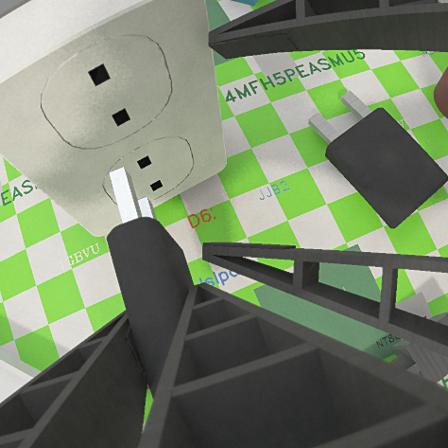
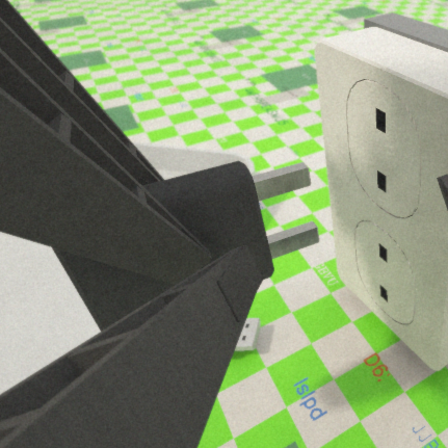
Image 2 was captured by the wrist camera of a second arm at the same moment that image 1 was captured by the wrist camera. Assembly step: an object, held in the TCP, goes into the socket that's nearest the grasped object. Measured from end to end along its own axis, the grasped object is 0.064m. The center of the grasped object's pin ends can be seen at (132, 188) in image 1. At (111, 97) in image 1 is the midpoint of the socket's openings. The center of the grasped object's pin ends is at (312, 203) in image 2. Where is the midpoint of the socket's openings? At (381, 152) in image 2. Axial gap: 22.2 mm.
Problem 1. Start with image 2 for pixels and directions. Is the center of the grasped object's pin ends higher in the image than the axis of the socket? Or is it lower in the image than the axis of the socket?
Lower
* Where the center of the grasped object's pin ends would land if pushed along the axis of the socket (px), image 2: (368, 177)
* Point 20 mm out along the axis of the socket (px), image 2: (327, 175)
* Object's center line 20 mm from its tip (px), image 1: (151, 252)
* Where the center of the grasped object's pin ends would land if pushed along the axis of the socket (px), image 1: (103, 132)
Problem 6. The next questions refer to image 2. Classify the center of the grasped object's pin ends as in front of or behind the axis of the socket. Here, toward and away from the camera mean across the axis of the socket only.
Behind
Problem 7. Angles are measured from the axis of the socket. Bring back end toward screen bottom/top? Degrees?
Toward screen bottom, 7°
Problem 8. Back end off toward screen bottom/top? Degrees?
Toward screen top, 7°
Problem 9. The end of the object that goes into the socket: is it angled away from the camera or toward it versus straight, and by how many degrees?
Toward the camera, 8°
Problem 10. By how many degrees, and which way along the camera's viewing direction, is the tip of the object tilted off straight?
8° toward the camera
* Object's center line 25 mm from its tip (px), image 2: (232, 229)
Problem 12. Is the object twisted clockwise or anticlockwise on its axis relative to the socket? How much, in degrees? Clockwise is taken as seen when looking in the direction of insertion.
3 deg anticlockwise
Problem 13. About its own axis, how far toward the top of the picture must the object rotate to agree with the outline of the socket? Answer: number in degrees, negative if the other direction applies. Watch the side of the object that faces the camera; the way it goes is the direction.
-3
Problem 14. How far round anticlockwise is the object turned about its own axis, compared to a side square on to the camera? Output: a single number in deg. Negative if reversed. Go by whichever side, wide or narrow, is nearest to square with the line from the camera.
-35
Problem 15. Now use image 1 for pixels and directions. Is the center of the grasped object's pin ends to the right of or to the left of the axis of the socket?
Left
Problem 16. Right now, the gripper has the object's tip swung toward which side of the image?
Right
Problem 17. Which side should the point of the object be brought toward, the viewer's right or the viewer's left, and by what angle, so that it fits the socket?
The viewer's left, 11°
